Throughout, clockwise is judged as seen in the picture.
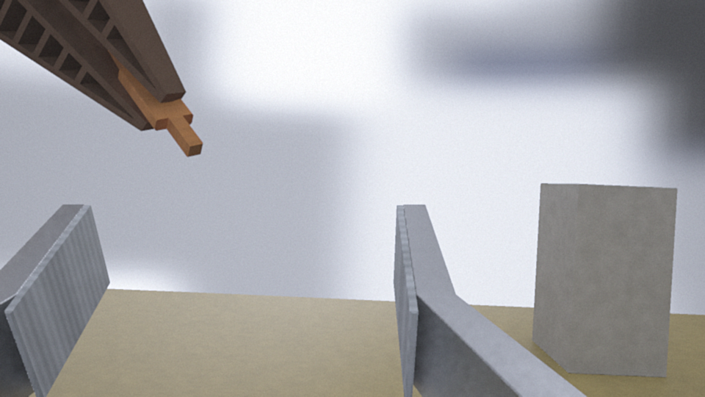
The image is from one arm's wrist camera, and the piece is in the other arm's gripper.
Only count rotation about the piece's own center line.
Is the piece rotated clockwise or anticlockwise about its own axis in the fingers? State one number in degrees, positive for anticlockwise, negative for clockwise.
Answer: 19.5
